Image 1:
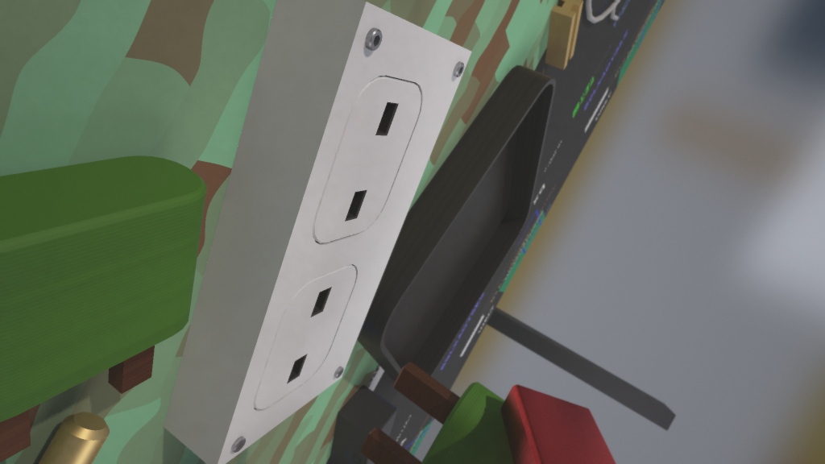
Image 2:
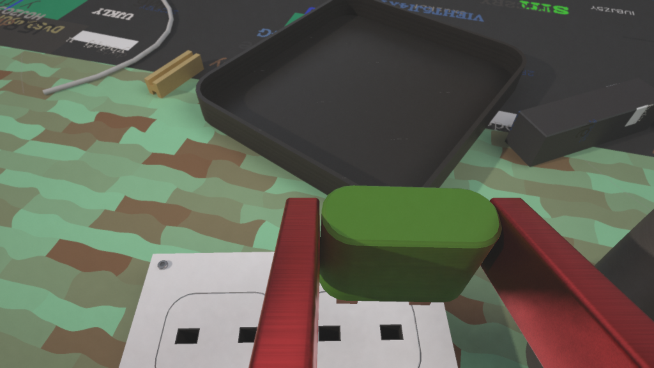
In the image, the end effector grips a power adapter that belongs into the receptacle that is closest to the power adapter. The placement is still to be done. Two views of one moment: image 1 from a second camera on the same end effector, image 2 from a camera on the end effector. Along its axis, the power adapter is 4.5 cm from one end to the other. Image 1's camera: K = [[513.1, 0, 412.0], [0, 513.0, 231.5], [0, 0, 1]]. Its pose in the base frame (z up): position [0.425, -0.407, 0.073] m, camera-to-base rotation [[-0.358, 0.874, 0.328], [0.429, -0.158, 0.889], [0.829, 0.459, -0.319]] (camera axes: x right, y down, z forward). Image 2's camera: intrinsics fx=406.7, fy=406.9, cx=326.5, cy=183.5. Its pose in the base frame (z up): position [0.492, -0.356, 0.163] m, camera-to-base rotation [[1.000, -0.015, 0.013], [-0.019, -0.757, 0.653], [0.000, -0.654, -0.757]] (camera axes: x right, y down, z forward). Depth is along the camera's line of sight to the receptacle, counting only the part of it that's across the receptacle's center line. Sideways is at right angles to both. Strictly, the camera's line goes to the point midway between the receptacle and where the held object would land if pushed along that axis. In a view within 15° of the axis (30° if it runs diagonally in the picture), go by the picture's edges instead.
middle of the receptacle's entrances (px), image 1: [308, 336]
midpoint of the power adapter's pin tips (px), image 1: [383, 406]
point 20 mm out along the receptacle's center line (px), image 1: [369, 377]
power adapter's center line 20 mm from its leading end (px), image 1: [449, 457]
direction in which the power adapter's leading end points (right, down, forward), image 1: [-0.81, -0.50, 0.32]
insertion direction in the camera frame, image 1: [-0.83, -0.46, 0.32]
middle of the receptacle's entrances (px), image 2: [360, 332]
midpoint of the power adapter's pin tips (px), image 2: [382, 298]
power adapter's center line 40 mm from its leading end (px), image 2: [407, 225]
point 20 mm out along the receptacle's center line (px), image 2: [364, 308]
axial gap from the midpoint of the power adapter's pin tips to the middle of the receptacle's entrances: 27 mm
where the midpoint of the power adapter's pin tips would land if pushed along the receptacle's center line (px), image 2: [374, 331]
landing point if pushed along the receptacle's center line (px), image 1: [303, 351]
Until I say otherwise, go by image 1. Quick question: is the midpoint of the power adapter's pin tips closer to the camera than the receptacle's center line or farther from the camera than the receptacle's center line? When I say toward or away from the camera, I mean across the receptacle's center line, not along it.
farther
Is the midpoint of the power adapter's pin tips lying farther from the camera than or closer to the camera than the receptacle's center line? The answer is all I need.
farther
